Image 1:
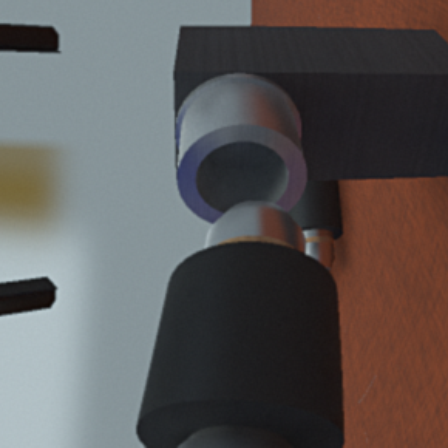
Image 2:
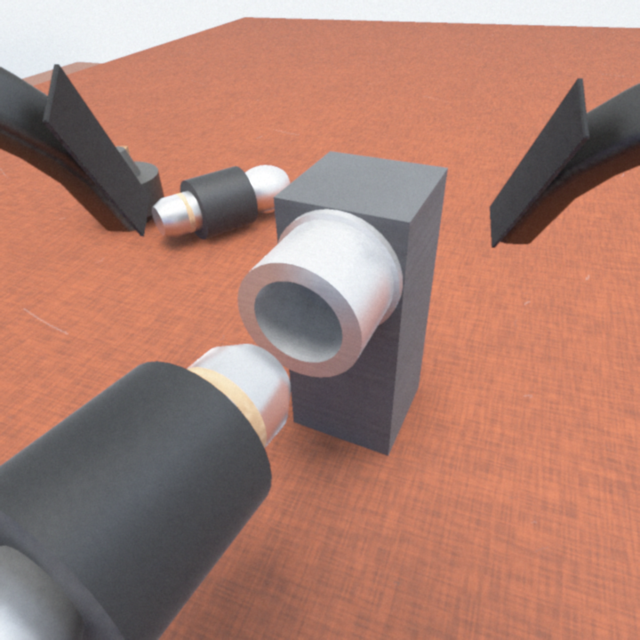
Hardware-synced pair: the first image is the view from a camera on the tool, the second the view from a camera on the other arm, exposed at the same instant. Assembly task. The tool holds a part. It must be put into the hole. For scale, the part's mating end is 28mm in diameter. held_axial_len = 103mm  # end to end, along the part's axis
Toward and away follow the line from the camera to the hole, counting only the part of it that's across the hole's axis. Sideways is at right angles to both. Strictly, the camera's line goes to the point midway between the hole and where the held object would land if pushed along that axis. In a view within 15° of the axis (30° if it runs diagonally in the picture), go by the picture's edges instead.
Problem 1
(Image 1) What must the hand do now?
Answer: Swing the part's rear end 6 degrees right and 3 degrees towards the camera, pivoting on its tip. Shift the part 3.4 mm left and 1.7 mm towards the camera. Then guide it straight in.
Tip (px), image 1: (257, 226)
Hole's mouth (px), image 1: (242, 180)
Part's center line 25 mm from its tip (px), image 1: (252, 294)
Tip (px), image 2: (258, 376)
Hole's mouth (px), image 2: (297, 323)
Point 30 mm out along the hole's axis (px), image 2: (243, 391)
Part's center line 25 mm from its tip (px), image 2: (198, 434)
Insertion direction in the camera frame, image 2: [0.43, -0.57, 0.70]
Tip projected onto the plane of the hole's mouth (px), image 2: (293, 331)
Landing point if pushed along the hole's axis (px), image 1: (253, 183)
